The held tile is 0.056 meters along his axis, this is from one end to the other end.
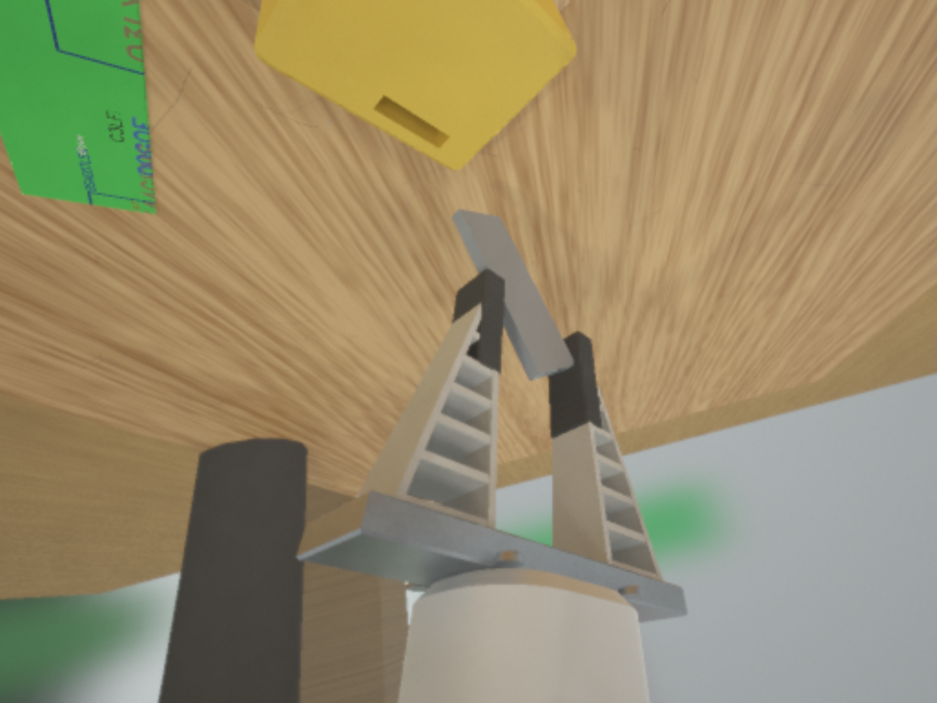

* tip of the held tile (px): (476, 216)
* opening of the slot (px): (413, 123)
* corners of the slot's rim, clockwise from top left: (384, 94), (450, 136), (439, 148), (372, 109)
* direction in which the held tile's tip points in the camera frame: [-0.43, -0.85, 0.29]
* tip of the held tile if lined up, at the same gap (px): (415, 140)
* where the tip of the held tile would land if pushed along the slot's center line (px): (473, 201)

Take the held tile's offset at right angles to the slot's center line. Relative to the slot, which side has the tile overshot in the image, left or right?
Right

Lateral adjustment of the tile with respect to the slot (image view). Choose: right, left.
Left

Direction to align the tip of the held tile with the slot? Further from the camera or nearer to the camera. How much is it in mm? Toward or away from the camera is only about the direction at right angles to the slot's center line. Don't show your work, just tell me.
32.6 mm nearer

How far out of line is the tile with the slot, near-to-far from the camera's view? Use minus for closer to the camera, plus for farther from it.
+32.6 mm

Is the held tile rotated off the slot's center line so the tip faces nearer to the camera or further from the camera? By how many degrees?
13 degrees nearer

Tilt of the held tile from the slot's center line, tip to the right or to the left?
left

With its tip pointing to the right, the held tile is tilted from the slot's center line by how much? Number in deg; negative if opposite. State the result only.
-13
